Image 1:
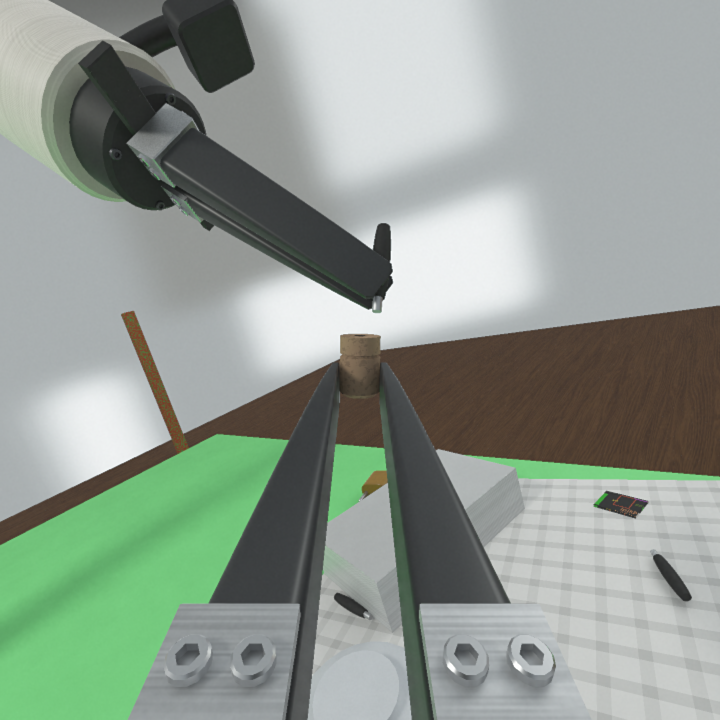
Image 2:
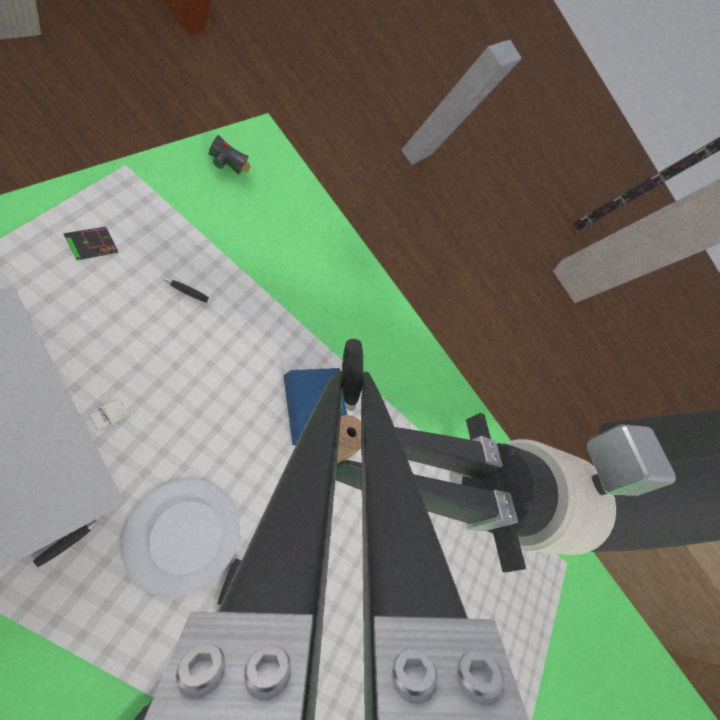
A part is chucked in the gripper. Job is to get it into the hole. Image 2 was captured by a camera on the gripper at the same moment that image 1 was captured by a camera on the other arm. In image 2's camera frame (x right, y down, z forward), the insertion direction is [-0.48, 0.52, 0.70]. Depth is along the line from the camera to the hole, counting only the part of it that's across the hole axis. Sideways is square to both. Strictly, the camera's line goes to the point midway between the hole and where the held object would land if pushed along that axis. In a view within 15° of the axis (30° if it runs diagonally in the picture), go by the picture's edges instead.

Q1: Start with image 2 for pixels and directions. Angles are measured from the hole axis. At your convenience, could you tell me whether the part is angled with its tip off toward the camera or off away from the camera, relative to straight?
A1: Away
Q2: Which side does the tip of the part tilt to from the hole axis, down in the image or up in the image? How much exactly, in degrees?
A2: 22° down
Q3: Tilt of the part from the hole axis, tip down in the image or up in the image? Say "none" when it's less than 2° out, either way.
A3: Down
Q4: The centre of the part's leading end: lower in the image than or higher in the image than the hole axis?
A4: Higher
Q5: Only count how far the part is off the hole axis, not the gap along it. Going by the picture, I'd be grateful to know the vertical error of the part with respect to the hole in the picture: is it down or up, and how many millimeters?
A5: Up, 7.9 mm
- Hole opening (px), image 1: (360, 335)
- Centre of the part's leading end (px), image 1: (376, 311)
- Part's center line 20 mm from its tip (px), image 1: (380, 267)
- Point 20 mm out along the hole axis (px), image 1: (361, 283)
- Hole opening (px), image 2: (351, 432)
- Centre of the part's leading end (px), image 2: (351, 407)
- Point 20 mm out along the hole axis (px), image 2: (375, 411)
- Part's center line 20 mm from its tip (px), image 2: (352, 378)
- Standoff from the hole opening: 9.2 mm
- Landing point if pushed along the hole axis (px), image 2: (341, 416)
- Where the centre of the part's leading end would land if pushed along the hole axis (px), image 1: (376, 334)
